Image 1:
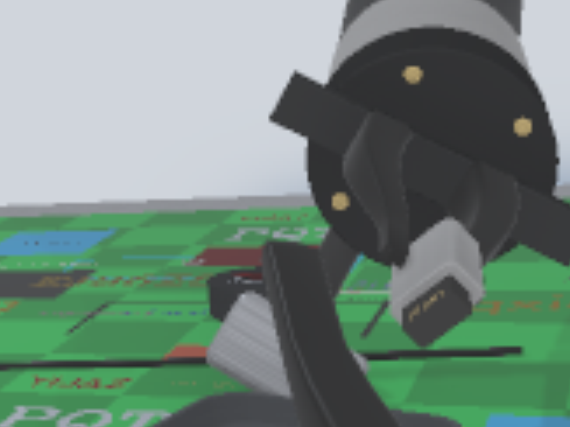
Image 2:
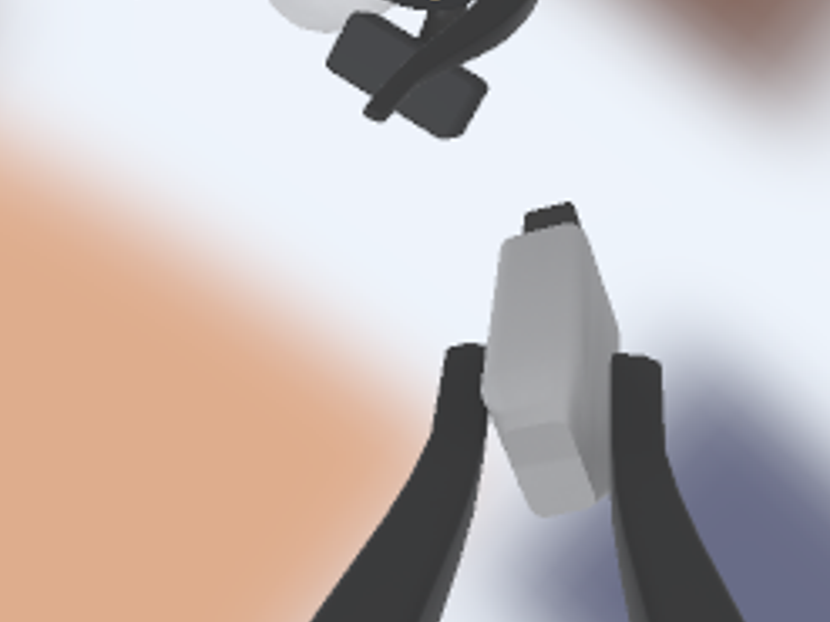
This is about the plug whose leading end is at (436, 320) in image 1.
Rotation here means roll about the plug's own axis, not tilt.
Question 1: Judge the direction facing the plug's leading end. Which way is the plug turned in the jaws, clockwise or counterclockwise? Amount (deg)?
clockwise, 20°
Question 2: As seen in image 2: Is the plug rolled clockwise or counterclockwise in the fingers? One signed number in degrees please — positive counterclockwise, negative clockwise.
20
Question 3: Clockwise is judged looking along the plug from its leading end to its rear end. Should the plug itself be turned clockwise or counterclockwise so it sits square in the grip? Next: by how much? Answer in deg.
counterclockwise, 20°
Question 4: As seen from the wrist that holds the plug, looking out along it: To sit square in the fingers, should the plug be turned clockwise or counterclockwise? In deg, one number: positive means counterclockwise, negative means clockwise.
-20
